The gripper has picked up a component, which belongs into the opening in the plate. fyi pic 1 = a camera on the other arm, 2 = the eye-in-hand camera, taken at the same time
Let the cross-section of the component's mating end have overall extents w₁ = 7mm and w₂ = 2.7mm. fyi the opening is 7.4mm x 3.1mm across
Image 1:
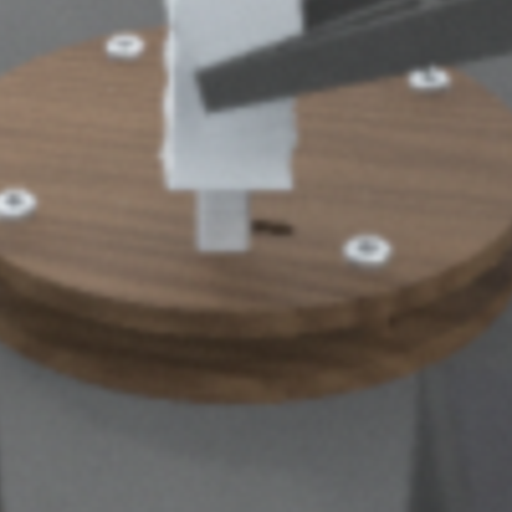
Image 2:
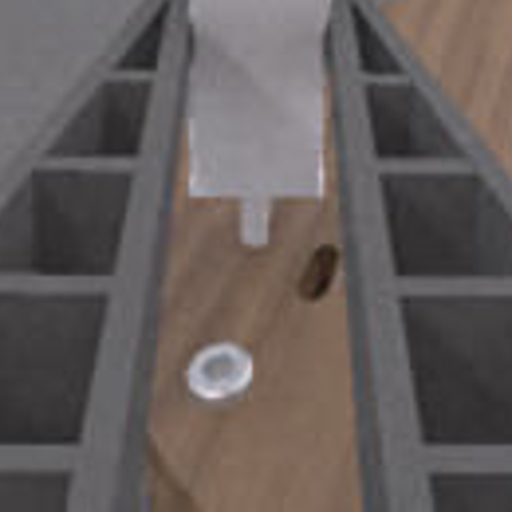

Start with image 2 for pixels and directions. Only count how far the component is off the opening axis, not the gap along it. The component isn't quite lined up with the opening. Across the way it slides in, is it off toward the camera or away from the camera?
away
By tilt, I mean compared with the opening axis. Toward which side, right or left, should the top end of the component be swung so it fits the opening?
left
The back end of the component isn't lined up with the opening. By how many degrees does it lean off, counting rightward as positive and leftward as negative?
+8°
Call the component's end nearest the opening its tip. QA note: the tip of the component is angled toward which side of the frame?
Left
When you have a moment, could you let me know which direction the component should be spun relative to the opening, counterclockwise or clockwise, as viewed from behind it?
Clockwise
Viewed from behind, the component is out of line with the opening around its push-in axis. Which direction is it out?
Counterclockwise
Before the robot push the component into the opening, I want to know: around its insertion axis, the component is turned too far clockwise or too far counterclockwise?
Too far counterclockwise
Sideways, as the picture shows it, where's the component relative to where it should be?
Too far left
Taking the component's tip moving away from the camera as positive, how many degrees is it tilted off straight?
4°
